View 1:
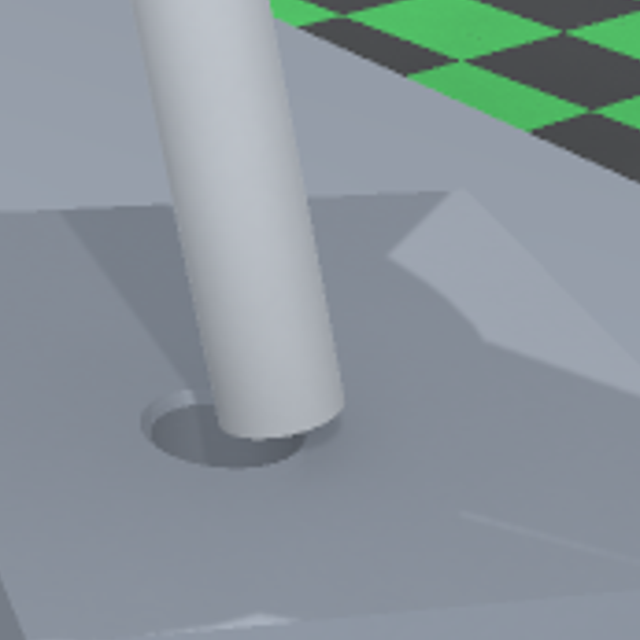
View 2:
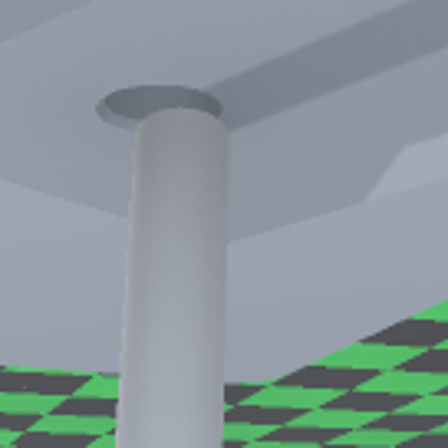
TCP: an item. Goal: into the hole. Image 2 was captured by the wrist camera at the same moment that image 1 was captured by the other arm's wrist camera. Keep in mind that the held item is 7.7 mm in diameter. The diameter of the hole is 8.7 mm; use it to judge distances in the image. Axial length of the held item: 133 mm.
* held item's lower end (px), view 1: (281, 410)
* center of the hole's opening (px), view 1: (222, 427)
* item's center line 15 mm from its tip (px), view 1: (235, 179)
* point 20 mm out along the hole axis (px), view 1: (252, 120)
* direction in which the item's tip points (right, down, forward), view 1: [0.21, 0.91, 0.35]
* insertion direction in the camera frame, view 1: [-0.06, 0.89, 0.45]
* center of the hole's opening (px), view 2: (159, 109)
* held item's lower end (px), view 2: (182, 137)
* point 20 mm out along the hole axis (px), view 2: (161, 351)
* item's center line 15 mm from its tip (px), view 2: (175, 291)
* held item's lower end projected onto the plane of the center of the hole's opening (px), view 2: (182, 123)
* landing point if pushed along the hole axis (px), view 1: (279, 428)
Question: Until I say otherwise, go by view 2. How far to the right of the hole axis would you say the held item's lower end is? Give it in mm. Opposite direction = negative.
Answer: 1.9
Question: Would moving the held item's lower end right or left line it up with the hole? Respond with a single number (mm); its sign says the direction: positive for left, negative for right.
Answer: 1.9
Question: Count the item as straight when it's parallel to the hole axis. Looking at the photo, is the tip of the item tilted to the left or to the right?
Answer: To the right.
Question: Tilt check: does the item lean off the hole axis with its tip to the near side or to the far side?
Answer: far side
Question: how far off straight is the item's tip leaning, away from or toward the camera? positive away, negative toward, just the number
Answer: +16°
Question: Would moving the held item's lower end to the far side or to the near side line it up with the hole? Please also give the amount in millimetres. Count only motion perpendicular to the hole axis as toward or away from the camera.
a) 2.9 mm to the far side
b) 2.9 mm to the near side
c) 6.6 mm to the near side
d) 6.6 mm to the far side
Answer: b
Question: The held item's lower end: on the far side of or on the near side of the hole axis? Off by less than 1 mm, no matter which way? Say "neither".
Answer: far side
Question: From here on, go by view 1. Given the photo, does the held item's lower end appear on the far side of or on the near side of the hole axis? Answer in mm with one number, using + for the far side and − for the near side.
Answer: 0.5
